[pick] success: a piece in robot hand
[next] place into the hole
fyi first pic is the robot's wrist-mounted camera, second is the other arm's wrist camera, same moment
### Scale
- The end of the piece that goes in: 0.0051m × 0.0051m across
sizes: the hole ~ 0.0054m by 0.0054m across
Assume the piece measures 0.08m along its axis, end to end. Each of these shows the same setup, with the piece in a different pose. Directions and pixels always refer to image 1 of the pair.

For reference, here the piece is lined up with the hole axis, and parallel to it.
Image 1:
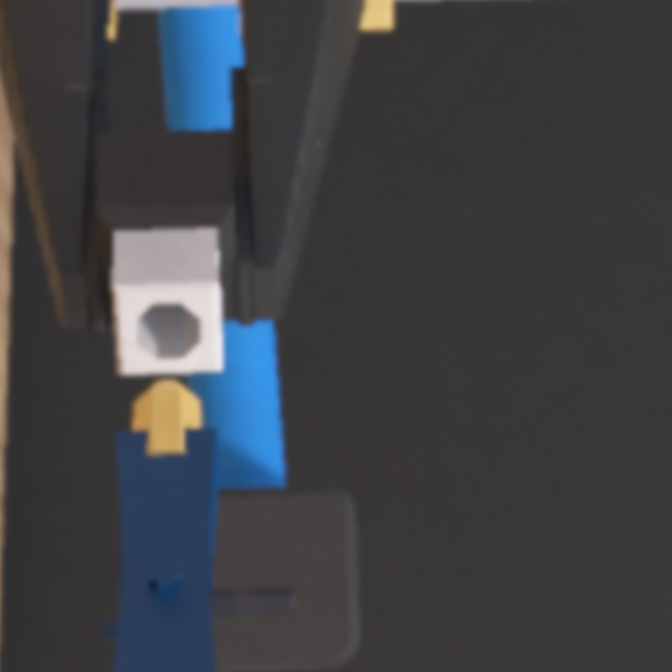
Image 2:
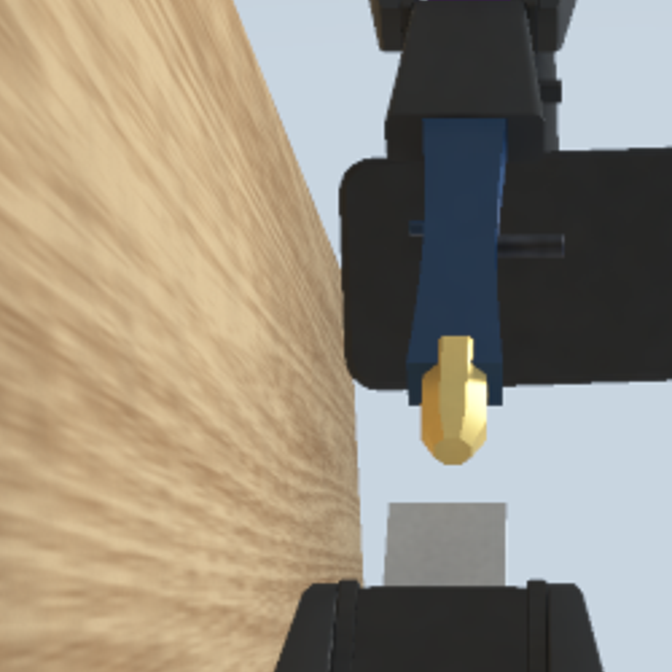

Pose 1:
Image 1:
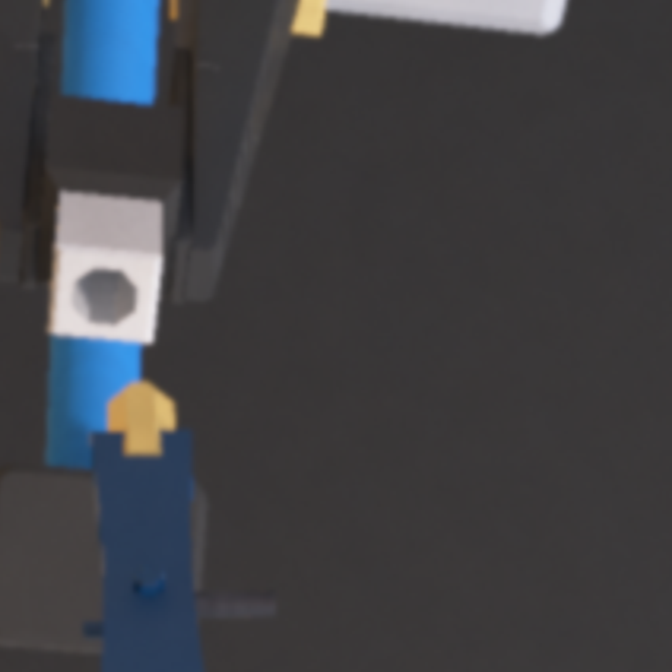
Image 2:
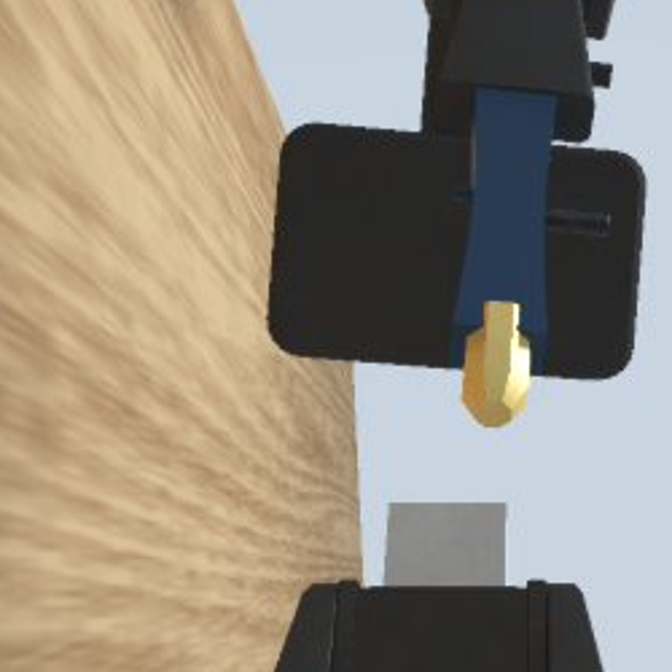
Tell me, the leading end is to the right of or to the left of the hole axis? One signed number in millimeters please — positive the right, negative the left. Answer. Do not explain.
3
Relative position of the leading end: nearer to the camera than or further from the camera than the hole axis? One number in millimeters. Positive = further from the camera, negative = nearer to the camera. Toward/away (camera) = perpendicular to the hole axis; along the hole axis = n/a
1
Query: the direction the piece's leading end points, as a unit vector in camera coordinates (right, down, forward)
[-0.06, -0.67, 0.74]

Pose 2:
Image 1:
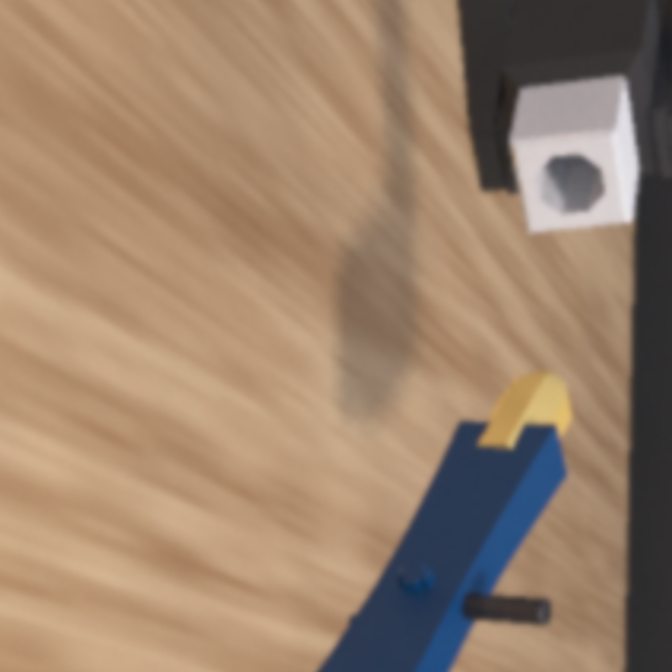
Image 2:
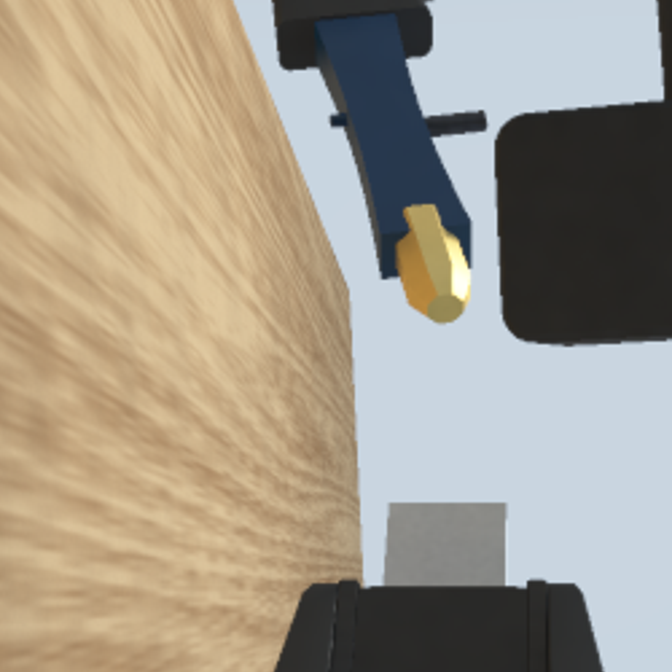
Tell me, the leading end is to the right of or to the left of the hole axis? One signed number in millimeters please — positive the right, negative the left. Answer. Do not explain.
1
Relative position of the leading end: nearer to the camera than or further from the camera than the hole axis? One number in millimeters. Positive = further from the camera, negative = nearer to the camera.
5
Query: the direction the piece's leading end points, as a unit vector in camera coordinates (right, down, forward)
[0.40, -0.67, 0.63]
